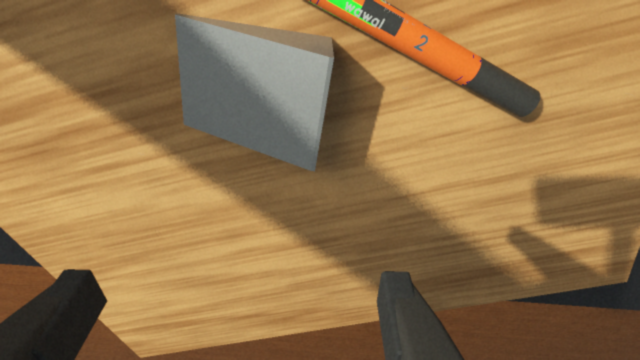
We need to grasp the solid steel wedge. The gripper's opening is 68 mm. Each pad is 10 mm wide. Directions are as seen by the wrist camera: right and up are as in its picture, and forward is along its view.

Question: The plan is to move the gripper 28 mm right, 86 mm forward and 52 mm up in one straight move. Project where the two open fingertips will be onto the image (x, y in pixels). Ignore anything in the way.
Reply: (266, 126) and (405, 128)

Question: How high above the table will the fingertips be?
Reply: 34 mm

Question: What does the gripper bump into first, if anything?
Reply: Nothing

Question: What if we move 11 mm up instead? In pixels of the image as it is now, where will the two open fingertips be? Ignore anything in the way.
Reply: (101, 239) and (378, 241)

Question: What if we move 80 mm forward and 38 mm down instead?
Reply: (205, 316) and (350, 317)
